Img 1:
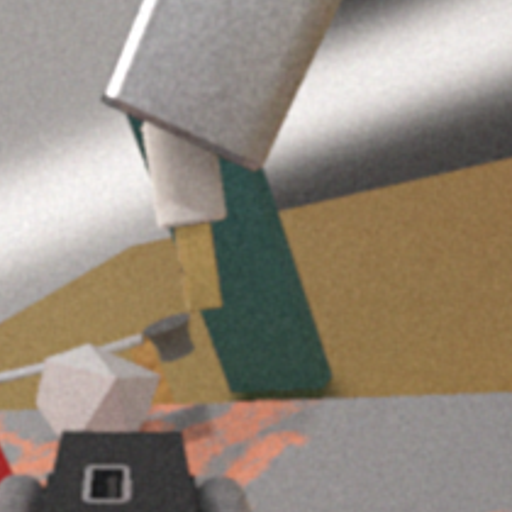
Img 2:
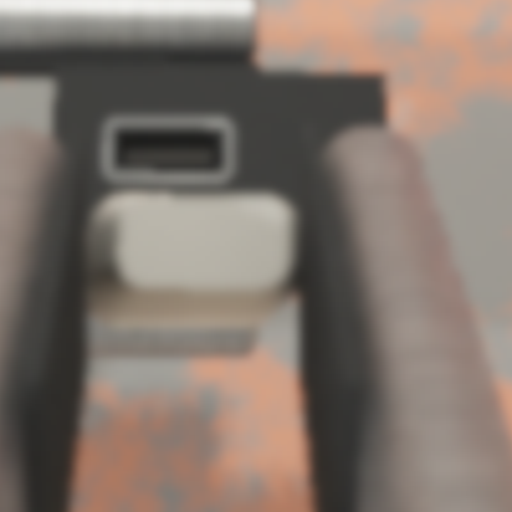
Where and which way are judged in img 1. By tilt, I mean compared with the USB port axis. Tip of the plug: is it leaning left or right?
Right.
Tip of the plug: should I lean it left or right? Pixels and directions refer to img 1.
Left.
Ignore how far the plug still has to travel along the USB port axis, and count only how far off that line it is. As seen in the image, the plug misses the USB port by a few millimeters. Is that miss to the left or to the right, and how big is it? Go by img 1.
To the right, 13.7 mm
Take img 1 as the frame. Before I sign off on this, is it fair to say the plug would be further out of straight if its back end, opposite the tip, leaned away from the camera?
Yes
